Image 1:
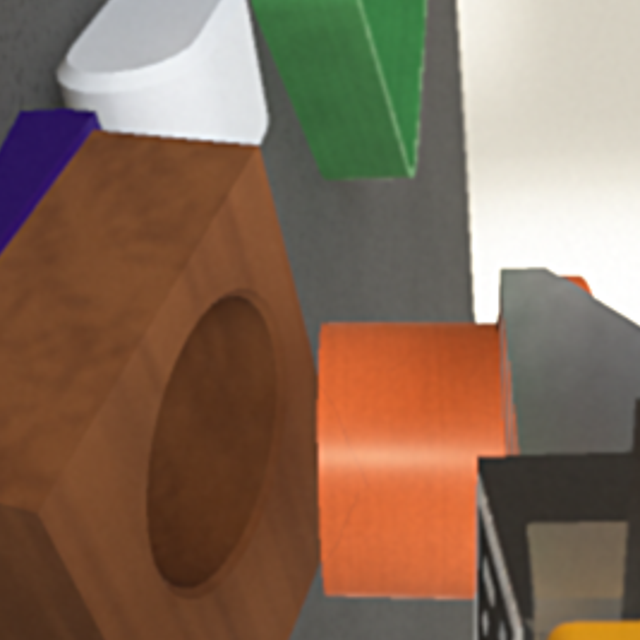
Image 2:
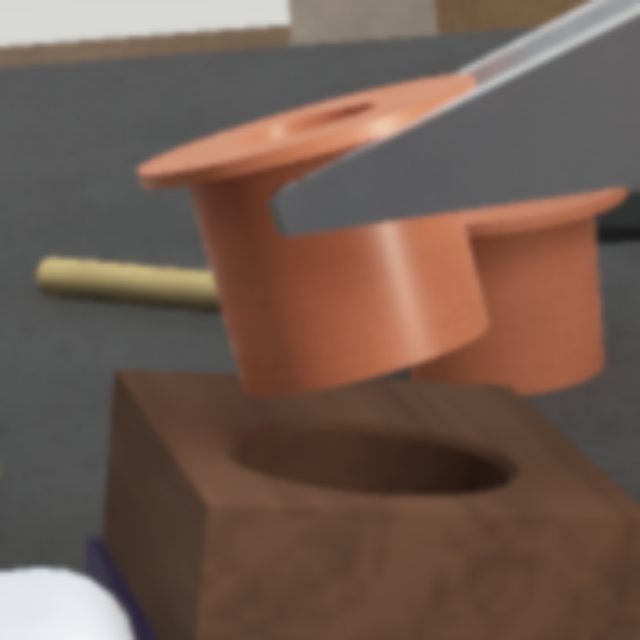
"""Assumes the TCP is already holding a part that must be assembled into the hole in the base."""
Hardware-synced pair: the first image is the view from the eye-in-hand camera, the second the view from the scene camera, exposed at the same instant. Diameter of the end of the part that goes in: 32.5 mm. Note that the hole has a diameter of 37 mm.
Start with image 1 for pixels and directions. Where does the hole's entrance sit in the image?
[224, 442]
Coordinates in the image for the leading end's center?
[324, 456]
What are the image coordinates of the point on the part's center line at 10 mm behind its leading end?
[407, 457]
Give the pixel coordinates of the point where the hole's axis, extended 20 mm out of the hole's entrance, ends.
[374, 475]
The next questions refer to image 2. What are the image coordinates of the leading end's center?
[365, 357]
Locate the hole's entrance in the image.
[368, 457]
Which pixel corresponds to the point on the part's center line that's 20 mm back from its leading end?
[326, 206]
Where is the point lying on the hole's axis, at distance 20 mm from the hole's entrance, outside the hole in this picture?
[384, 305]
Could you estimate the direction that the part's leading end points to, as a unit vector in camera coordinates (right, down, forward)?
[0.27, 0.92, 0.28]
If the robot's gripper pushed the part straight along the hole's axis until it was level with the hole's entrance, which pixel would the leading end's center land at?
[355, 456]
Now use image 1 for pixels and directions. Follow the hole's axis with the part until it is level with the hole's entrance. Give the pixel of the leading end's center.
[230, 435]
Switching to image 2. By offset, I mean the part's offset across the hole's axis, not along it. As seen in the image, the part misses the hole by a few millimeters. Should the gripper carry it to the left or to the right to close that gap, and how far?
To the right, 1.7 mm
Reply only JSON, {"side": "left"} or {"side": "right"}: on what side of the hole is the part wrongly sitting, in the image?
{"side": "left"}
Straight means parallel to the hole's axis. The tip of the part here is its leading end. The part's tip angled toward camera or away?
toward
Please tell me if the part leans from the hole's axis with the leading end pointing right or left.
right
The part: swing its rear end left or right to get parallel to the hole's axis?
right
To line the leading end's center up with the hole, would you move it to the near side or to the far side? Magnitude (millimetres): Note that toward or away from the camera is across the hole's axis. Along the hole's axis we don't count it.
0.2 mm to the near side
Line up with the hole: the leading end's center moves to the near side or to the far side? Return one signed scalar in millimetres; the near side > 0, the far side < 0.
0.2
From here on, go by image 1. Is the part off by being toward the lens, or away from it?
Away from the lens, 1.4 mm.
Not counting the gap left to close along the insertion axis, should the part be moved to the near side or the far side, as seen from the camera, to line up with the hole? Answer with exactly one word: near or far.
near
